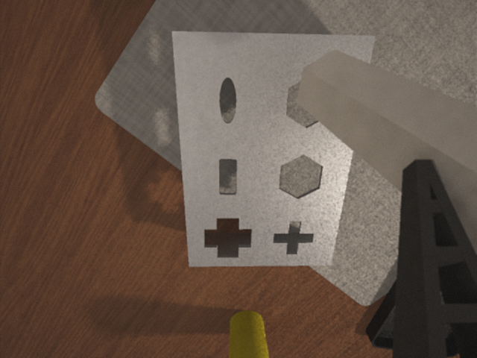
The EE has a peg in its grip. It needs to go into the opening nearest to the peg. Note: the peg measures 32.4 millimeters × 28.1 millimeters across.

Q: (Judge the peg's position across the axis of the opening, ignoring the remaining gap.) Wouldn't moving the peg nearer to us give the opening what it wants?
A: No
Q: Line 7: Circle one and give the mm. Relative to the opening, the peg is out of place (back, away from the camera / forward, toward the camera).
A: Forward, toward the camera, 8.6 mm
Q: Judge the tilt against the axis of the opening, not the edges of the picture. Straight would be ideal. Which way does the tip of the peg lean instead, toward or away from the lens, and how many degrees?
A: Toward the lens, 18°
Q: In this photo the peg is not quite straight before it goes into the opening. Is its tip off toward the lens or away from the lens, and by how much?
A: Toward the lens, 18°
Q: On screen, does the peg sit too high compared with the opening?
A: Yes
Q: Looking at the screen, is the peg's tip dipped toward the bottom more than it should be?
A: No
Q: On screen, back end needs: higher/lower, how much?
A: Higher, 10°
